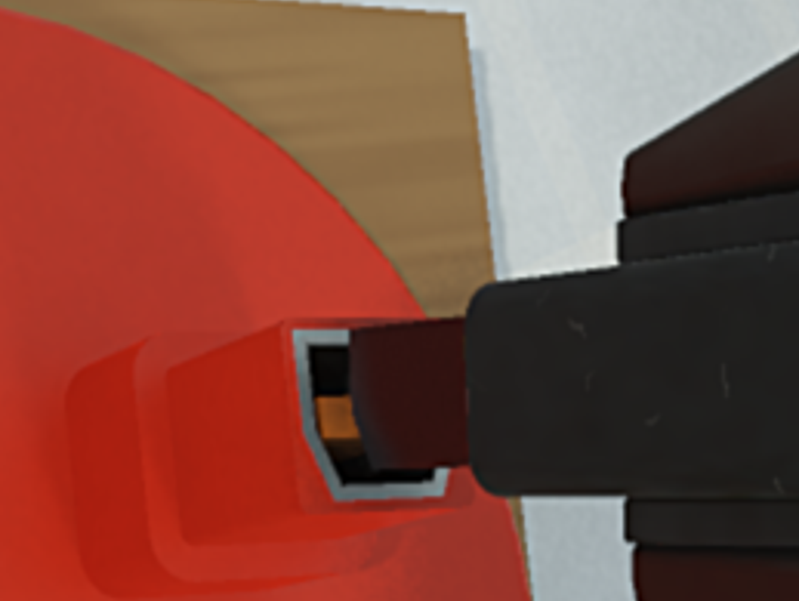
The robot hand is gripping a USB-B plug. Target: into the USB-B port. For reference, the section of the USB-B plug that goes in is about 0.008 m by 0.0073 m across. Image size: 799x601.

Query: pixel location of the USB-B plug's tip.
(412, 398)
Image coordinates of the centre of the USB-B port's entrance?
(379, 413)
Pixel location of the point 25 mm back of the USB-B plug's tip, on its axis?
(736, 377)
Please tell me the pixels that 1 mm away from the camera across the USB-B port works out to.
15.7
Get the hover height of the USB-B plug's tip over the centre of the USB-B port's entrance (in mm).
1.8 mm
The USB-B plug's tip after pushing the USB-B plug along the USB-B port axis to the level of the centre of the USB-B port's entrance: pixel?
(393, 404)
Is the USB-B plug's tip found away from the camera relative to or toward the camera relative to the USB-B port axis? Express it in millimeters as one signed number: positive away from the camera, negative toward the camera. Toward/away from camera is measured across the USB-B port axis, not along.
+1.0
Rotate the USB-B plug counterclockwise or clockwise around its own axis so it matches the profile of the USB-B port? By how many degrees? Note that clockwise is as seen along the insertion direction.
0°
